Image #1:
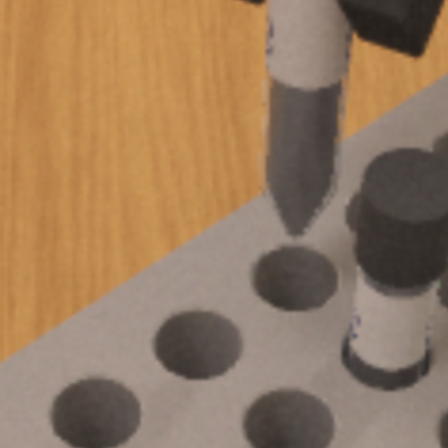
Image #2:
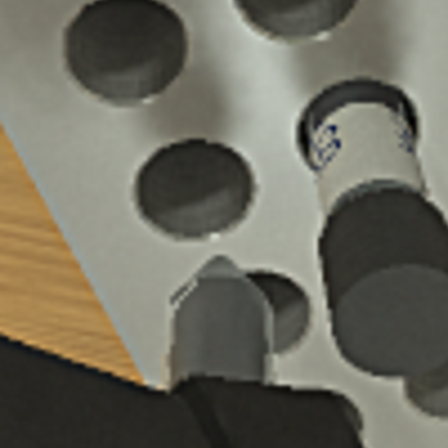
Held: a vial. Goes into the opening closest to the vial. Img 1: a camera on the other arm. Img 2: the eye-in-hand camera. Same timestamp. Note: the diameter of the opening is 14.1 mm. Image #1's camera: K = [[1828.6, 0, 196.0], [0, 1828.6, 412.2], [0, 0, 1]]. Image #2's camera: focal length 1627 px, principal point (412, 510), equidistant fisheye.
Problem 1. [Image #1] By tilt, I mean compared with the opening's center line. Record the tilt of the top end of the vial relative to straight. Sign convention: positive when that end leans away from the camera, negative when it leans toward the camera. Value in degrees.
4°
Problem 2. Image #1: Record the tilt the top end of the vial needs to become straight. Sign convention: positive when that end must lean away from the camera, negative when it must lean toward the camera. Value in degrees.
-4°
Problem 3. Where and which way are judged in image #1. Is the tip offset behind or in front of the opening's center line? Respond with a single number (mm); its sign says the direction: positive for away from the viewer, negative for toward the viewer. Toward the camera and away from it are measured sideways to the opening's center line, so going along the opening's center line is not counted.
-3
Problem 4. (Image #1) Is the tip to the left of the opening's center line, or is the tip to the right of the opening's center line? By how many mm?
1 mm left
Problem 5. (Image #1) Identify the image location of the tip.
(294, 234)
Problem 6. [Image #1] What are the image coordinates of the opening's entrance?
(295, 276)
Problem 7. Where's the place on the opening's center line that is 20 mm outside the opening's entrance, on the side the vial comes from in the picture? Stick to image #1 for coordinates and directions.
(302, 190)
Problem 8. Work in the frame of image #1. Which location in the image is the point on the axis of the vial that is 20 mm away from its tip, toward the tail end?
(302, 135)
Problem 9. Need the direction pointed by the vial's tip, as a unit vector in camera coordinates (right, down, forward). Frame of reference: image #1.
[-0.01, 0.65, 0.76]
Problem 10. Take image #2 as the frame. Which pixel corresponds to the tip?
(220, 265)
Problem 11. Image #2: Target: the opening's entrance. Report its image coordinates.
(194, 191)
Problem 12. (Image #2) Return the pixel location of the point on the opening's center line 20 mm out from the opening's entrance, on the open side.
(201, 287)
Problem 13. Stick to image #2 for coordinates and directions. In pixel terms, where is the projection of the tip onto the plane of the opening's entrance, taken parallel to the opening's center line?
(215, 203)
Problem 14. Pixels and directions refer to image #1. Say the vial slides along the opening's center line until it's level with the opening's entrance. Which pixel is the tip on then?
(290, 290)
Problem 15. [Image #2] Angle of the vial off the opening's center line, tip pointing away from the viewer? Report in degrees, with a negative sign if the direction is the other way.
+2
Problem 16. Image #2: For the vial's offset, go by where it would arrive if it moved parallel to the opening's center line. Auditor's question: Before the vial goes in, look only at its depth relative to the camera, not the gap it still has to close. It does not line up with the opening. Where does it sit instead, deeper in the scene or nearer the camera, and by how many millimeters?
Deeper in the scene, 2 mm
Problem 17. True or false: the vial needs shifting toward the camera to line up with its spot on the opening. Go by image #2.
True
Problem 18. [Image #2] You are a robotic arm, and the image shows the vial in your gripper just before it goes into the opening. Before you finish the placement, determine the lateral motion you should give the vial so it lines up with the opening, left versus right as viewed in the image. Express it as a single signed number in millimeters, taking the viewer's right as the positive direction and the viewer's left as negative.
-2 mm
